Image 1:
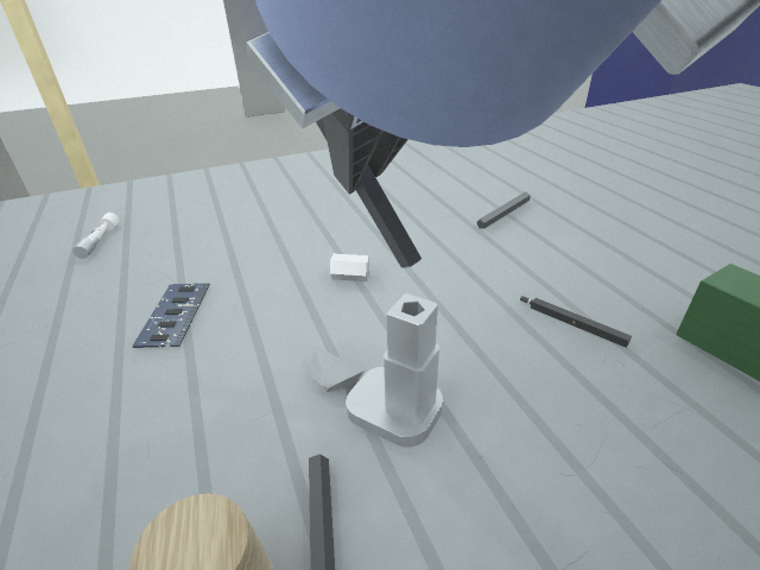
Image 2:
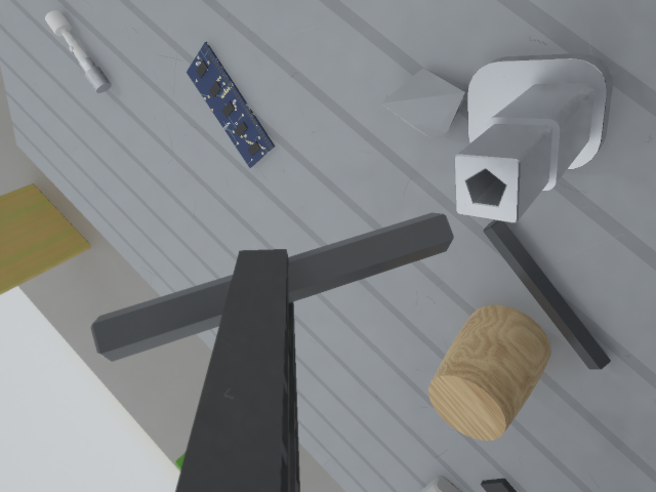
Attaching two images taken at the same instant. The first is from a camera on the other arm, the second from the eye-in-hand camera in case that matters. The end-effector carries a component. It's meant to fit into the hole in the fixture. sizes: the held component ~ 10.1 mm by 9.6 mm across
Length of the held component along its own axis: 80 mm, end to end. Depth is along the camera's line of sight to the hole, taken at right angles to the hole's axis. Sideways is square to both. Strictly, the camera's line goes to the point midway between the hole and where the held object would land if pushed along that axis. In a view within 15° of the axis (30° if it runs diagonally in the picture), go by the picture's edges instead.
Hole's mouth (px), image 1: x=412, y=308
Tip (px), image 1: x=412, y=263
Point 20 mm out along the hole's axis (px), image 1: x=413, y=271
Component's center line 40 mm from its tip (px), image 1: x=364, y=179
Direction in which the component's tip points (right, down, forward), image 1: [0.50, 0.82, 0.26]
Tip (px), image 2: x=444, y=229
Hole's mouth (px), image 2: x=485, y=189
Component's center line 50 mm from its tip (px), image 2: x=241, y=294
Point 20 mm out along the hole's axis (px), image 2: x=453, y=221
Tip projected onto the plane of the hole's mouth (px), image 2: x=484, y=189
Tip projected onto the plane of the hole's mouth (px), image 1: x=412, y=308

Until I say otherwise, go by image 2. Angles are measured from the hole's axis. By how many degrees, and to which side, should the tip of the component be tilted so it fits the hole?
25° to the left

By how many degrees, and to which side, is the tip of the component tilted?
25° to the right

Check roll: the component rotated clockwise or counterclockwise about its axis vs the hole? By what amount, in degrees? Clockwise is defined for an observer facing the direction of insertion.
Clockwise, 17°

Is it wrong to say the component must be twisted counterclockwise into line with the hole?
No

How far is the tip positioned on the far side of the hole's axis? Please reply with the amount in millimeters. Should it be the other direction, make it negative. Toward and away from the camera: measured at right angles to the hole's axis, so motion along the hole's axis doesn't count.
0.2

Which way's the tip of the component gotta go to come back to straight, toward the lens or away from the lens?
Away

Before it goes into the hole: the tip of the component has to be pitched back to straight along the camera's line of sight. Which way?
Away from the lens

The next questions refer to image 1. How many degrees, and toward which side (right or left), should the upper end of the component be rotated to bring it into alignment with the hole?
30° to the right

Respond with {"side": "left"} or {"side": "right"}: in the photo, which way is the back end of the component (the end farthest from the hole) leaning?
{"side": "left"}
